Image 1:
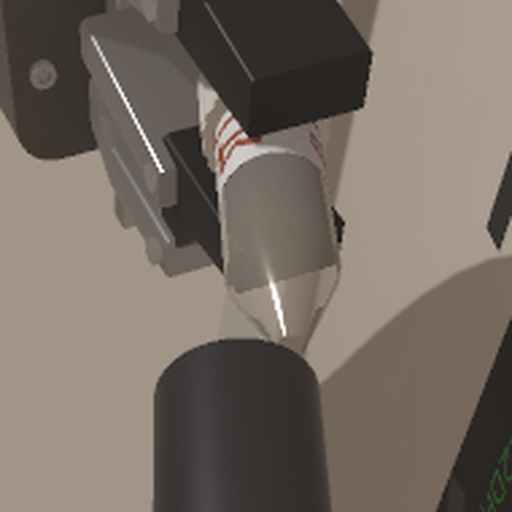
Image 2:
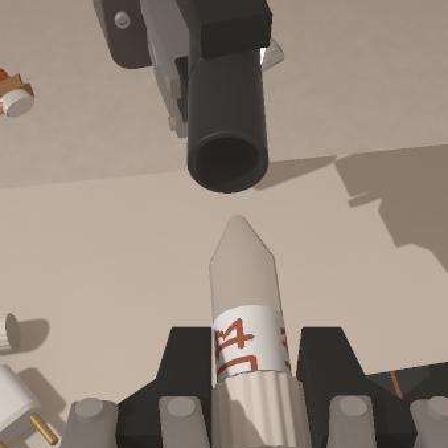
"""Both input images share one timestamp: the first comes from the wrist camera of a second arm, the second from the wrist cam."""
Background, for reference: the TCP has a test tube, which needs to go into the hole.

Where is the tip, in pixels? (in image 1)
[291, 346]

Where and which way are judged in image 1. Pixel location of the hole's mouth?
[236, 396]

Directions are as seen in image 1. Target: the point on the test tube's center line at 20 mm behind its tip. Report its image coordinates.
[279, 244]

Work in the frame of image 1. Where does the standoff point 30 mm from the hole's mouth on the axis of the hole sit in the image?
[228, 226]

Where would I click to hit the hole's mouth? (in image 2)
[228, 165]

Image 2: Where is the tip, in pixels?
[237, 219]

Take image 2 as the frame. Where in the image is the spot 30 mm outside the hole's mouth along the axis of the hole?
[231, 269]

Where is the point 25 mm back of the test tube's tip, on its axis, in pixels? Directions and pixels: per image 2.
[246, 307]

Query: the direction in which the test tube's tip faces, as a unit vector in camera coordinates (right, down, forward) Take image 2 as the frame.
[-0.08, -0.88, 0.48]

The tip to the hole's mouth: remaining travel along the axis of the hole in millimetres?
10 mm

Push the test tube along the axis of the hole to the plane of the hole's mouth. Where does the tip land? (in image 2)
[235, 187]

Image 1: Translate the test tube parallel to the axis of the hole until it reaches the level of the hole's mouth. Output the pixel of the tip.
[296, 409]

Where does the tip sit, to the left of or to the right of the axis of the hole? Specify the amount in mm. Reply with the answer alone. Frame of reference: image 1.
7 mm right

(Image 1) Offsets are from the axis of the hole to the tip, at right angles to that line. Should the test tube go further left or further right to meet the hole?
left

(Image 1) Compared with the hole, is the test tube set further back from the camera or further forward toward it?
Further back

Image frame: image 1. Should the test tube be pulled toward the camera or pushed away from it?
pulled

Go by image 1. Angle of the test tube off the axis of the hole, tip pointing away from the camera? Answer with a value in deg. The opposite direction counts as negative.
-3

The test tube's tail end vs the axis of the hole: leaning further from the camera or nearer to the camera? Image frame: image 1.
further

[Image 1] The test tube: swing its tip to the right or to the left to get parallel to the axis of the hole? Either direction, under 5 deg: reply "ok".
ok
